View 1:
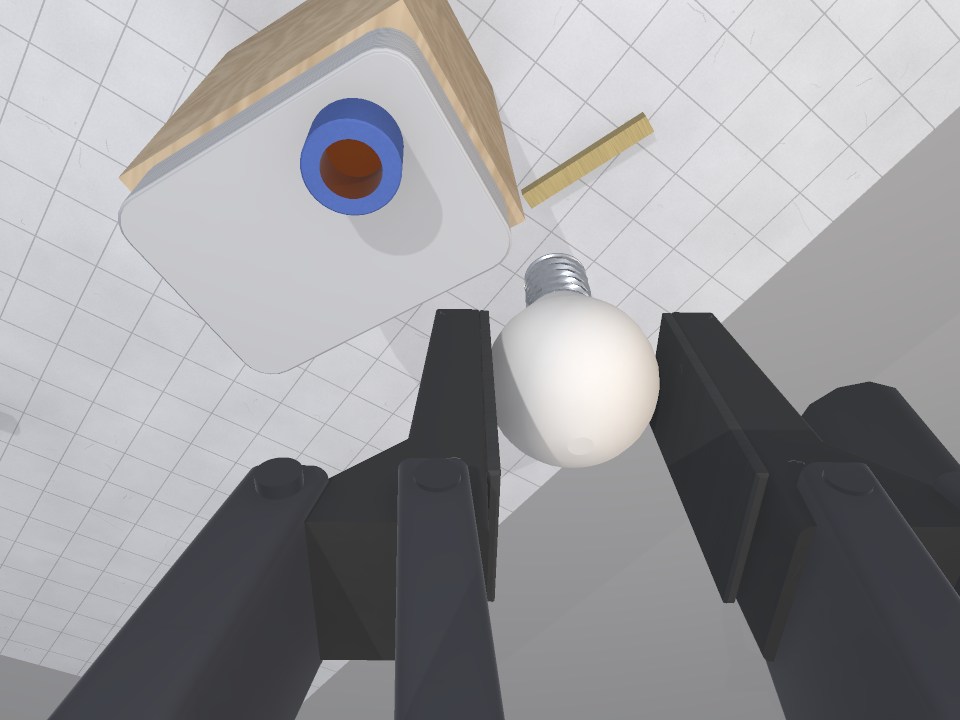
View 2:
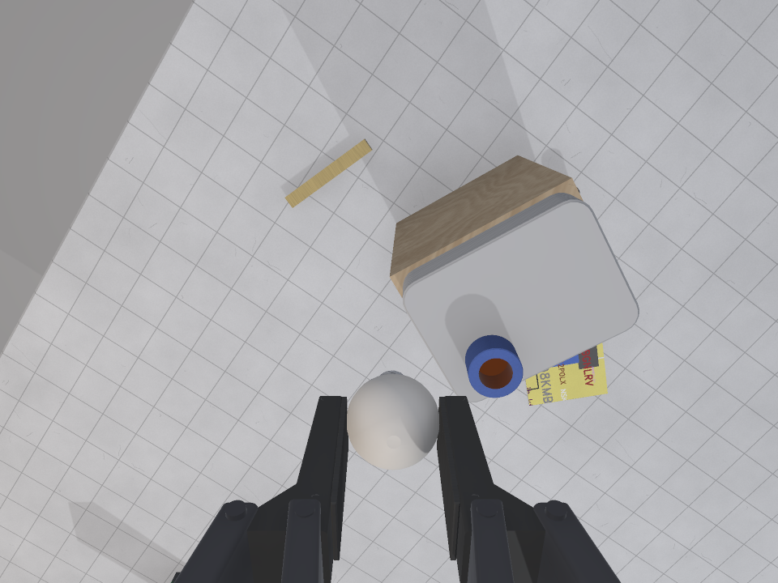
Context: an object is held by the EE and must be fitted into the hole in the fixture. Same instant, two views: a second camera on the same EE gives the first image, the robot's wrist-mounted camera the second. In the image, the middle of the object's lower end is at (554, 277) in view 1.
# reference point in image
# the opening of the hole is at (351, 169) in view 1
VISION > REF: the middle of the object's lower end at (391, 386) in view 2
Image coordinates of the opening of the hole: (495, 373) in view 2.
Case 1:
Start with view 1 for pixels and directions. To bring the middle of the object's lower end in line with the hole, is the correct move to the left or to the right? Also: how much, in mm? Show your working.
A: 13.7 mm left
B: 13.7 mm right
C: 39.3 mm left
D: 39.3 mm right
Leading end at (554, 277), hole at (351, 169)
Gap along the axis ≈ 30.0 mm
Pushed straight in, it lands at (535, 208)
Its miss has a component of 181.9 px to the right
Scale that way ≈ 4.63 px/mm
Offset = 181.9 / 4.63 = 39.3 mm
Answer: C
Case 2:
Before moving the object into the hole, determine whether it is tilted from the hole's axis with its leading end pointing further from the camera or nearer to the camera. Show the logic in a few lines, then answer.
If it were straight, the object would be seen about 32° from end-on
It's seen about 37° from end-on
Its rear end leans 37 - 32 = 5° further from the camera, so its leading end points nearer to the camera
Answer: nearer
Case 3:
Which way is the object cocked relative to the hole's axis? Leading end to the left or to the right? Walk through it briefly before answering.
Leading end at (554, 277)
30 mm back along its center line: (572, 391)
If it were straight, that would be at (582, 376)
The difference has a component of 9.2 px to the left
At about 6.42 px/mm, that's 9.2 / 6.42 = 1.4 mm
Its rear end leans asin(1.4 / 30) = 3° that way, so its leading end points to the right
Answer: right
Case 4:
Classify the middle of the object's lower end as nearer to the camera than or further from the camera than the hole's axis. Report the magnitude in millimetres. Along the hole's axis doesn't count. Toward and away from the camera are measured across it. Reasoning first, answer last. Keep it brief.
View 1: leading end at (554, 277), hole at (351, 169)
View 2: leading end at (391, 386), hole at (495, 373)
Let g be the gap along the axis, d the offset away from view 1's camera, and s the offset to the right in view 1
s ≈ 39.3 mm
In view 1 it looks 9.5 mm out along the axis: 0.39 g + 0.87 d - 0.29 s = 9.5
In view 2 it looks -5.7 mm out along the axis: 0.45 g - 0.86 d - 0.26 s = -5.7
Solving: g = 30.1 mm, d = 10.5 mm
Answer: further, 10.5 mm
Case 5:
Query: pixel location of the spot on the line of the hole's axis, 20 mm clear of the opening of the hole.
(342, 211)
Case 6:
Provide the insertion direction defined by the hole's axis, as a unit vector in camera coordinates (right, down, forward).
[-0.05, -0.59, 0.80]
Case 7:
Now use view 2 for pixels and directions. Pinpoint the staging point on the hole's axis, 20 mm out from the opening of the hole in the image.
(503, 398)
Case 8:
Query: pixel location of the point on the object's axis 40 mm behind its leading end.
(393, 440)
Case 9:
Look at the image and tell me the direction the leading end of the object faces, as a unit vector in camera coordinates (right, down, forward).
[0.00, -0.19, 0.98]
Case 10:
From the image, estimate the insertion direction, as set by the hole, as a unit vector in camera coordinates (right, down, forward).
[0.04, -0.29, 0.96]
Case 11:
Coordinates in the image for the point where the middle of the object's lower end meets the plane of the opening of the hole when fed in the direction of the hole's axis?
(394, 351)
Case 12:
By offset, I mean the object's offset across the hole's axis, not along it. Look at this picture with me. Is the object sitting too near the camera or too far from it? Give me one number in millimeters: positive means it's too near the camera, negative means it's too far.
+14.8 mm
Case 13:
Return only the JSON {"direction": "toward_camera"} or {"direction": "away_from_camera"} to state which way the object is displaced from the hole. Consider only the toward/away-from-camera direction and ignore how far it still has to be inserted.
{"direction": "toward_camera"}
